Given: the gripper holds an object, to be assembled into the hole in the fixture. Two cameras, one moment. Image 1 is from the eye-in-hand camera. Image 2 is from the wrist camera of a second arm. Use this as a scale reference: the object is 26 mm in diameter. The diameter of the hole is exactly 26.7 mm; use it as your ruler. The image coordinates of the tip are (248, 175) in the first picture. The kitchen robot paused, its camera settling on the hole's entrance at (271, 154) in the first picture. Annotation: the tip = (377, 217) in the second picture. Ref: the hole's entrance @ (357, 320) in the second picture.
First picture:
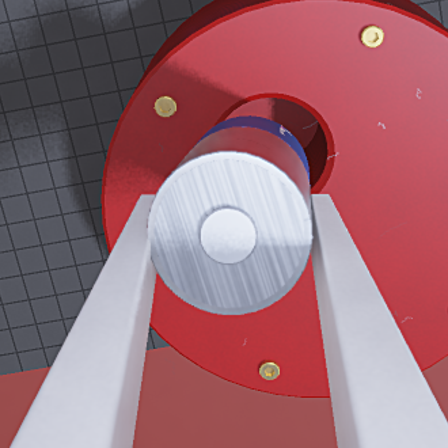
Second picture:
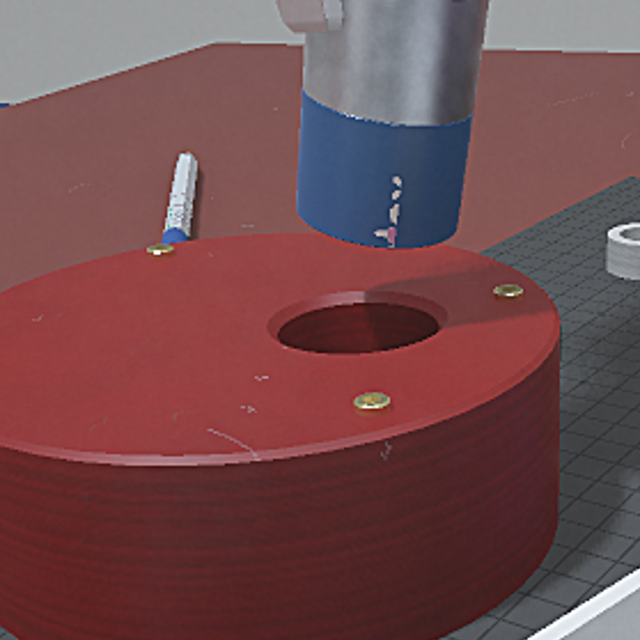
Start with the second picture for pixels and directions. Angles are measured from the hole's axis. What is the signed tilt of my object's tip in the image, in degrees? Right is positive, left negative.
-9°
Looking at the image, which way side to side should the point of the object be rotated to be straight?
Right
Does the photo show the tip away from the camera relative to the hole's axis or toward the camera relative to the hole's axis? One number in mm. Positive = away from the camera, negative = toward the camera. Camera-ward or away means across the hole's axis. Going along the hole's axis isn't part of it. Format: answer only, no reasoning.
2.5
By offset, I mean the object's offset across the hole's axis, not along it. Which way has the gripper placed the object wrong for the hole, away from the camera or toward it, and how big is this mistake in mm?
Away from the camera, 2.5 mm.
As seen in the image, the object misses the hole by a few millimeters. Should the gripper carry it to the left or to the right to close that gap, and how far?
To the left, 4.4 mm
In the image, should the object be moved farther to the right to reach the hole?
No
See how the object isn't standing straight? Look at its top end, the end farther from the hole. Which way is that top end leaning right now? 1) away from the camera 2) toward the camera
2
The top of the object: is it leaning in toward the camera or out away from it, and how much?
In toward the camera, 6 degrees
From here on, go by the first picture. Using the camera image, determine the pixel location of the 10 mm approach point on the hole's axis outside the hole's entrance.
(271, 169)
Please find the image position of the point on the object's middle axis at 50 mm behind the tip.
(228, 234)
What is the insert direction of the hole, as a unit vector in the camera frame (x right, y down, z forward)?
[0.00, -0.26, 0.97]
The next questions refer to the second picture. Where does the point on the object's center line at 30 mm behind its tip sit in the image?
(396, 19)
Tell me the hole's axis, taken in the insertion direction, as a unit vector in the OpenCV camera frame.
[0.02, 0.86, 0.52]
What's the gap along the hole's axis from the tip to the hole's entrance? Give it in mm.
16.2 mm
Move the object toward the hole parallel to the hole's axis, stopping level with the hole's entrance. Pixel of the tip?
(384, 313)
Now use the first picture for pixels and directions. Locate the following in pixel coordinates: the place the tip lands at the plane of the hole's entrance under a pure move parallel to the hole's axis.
(249, 150)
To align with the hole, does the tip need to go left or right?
Right
